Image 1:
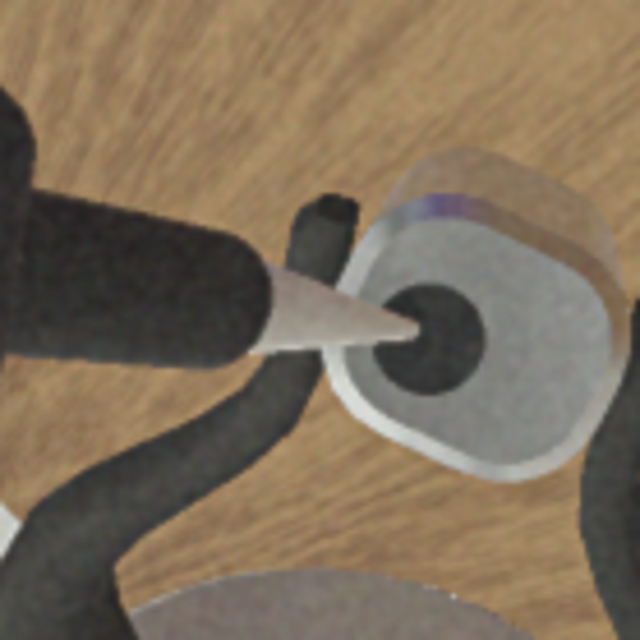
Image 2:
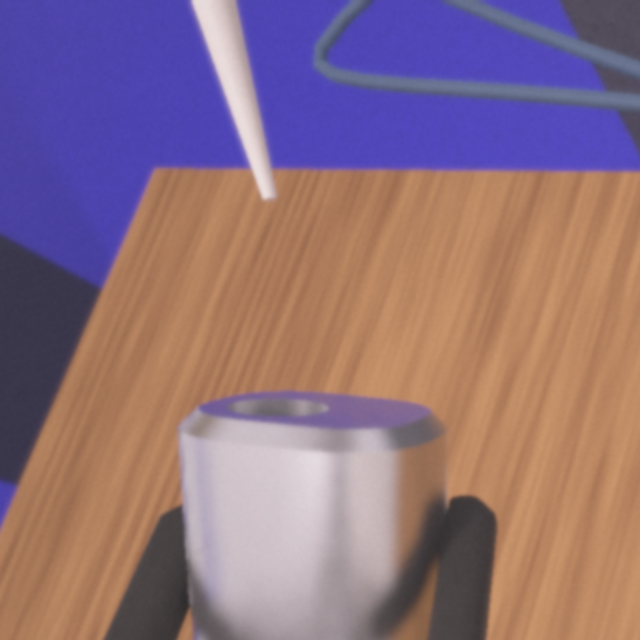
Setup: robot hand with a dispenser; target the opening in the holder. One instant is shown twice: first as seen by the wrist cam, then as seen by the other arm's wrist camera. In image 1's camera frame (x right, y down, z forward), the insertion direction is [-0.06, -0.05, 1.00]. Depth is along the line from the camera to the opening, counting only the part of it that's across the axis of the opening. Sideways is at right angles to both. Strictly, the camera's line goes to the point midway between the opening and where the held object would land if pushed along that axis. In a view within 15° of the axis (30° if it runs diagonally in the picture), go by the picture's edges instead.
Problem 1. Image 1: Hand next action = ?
Tilt the dispenser's rear end 14° to the right and 12° toward the bottom of the picture, pivoting on its leading end. Move the dispenser 4.0 mm toward the bottom of the picture. Then push it straight in.
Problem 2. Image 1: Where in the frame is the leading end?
[410, 330]
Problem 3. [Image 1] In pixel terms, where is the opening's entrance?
[428, 339]
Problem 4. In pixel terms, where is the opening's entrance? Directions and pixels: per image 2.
[278, 407]
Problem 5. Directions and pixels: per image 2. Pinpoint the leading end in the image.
[270, 199]
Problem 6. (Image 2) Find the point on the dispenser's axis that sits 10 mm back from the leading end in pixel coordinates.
[237, 84]
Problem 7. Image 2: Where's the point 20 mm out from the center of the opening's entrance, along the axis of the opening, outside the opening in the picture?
[270, 177]
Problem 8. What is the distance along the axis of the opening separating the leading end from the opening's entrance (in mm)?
18.4
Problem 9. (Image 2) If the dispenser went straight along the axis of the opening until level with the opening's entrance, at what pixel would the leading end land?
[277, 399]
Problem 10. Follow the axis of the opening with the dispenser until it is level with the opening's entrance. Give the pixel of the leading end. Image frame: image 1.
[425, 287]
